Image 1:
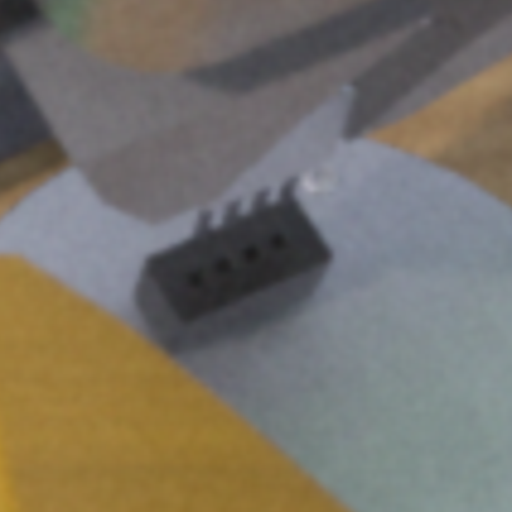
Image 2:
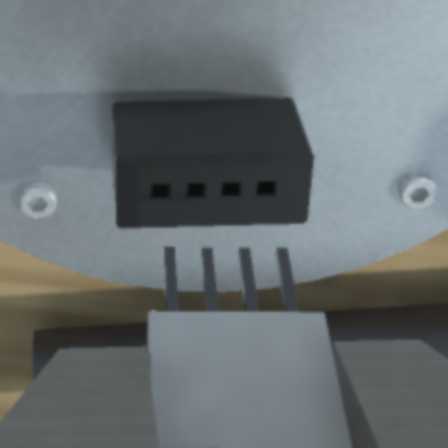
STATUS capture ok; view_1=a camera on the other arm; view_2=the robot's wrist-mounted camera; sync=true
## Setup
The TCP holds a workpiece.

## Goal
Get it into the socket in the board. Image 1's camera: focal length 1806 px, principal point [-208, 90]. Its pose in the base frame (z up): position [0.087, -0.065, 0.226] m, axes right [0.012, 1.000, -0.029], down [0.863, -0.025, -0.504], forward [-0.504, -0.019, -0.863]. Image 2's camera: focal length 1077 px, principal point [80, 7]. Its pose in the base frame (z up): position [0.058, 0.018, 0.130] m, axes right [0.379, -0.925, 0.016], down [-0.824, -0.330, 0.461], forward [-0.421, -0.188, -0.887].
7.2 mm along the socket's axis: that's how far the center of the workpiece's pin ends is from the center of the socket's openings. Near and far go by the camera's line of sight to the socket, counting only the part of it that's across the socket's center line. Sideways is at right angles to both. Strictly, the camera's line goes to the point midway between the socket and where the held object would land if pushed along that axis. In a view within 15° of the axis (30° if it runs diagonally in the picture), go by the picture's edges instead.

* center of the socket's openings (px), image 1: [238, 258]
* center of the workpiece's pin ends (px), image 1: [242, 219]
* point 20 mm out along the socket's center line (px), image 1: [275, 174]
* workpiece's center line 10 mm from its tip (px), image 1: [257, 166]
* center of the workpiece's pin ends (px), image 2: [225, 250]
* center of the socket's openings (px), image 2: [213, 190]
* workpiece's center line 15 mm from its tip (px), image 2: [241, 387]
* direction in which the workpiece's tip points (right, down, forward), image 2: [0.02, -0.56, 0.83]
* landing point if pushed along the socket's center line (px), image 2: [215, 202]
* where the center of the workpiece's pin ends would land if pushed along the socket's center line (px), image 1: [229, 247]
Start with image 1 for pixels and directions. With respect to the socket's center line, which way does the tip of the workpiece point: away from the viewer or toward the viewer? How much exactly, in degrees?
toward, 6.0 deg
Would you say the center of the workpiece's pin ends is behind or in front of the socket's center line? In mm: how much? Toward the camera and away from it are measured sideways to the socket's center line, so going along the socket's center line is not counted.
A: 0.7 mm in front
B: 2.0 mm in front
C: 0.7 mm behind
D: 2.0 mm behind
C
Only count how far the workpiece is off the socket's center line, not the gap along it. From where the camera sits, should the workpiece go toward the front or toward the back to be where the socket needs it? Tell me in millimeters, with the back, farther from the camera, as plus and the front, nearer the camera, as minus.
-0.7 mm
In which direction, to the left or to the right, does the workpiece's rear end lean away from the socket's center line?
left
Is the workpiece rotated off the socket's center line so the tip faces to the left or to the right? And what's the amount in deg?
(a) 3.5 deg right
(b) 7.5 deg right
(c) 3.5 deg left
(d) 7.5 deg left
a
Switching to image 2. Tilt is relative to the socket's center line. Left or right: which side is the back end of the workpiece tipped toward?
Left
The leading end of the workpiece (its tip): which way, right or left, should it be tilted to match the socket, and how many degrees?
Left, 3.7°
